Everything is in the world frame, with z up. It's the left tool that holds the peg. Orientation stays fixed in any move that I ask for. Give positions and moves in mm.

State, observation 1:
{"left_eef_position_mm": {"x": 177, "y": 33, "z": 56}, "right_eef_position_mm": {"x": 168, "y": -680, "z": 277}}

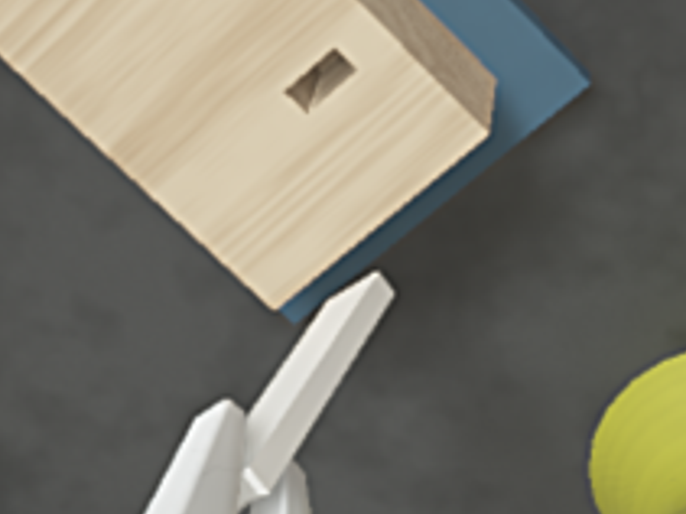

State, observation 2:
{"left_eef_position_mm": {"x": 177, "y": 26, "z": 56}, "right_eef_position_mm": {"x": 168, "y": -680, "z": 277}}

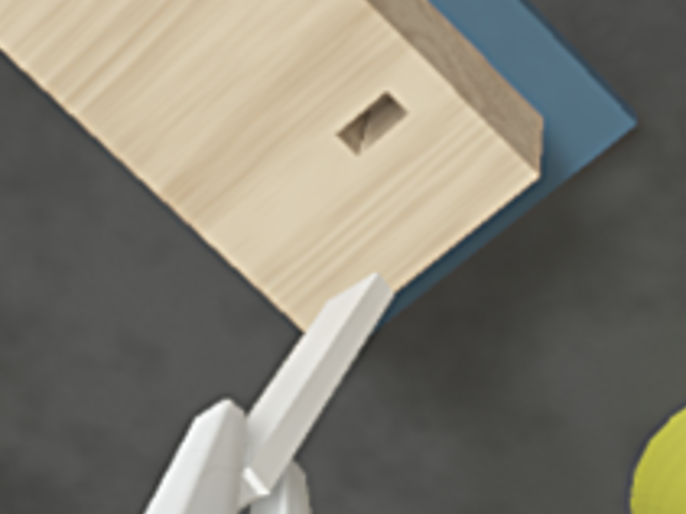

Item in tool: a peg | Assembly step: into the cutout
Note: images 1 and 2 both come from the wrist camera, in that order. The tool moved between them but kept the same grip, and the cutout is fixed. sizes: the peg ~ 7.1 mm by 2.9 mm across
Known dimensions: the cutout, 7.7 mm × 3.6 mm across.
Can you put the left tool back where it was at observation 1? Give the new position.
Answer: {"x": 177, "y": 33, "z": 56}
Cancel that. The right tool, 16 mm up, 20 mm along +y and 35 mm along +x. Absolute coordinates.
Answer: {"x": 203, "y": -660, "z": 293}
